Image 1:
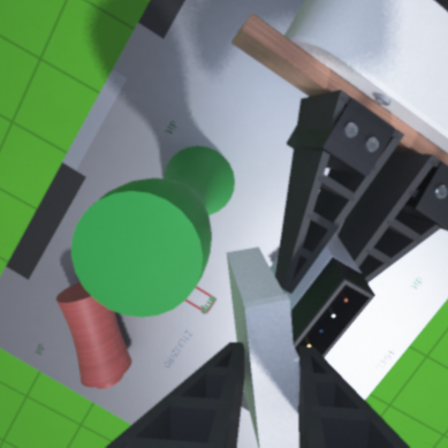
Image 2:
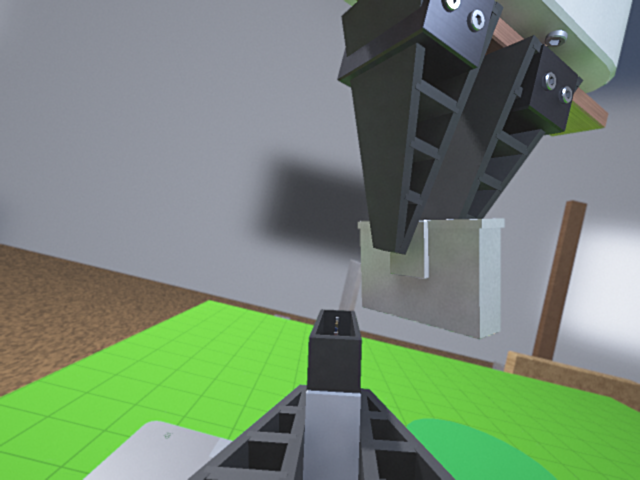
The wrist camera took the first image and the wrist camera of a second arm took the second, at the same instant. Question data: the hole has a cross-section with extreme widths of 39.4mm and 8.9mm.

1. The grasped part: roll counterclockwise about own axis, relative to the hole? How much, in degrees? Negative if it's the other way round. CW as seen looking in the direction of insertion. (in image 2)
38.2

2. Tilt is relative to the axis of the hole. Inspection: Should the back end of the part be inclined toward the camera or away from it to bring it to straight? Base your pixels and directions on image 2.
The back end should be inclined 6.7° away from the camera.

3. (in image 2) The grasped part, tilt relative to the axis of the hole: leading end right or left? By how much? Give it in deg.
2.5° right

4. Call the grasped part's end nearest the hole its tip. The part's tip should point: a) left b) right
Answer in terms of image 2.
a

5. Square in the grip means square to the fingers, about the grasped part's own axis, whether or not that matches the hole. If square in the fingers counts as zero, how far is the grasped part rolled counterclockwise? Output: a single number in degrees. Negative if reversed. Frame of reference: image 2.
5.8

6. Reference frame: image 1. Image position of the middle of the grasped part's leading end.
(249, 314)

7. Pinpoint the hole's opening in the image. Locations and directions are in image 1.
(316, 342)

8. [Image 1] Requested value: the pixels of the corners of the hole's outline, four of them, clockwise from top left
(345, 284), (370, 297), (289, 395), (265, 384)

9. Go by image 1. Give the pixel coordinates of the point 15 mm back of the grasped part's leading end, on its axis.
(262, 351)

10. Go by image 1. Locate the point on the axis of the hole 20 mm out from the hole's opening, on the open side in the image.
(337, 401)

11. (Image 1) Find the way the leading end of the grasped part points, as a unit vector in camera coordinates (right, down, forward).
[-0.21, -0.25, 0.95]

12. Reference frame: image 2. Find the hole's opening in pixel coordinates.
(336, 320)

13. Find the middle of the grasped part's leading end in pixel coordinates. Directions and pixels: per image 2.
(421, 318)

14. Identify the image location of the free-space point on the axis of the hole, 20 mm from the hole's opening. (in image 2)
(339, 247)

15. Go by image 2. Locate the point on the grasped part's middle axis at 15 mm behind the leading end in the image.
(420, 263)

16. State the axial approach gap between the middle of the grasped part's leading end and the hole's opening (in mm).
1.6

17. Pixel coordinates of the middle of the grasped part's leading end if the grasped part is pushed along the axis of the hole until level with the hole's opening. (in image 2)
(421, 324)

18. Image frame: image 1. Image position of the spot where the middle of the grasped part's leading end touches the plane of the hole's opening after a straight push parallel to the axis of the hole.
(248, 311)

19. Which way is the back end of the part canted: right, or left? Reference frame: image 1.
It's canted right.

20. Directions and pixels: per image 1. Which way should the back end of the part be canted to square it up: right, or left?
It should be canted left.

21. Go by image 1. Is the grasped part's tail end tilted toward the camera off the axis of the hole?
yes

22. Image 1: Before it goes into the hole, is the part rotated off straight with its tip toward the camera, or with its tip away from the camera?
It's rotated with its tip away from the camera.
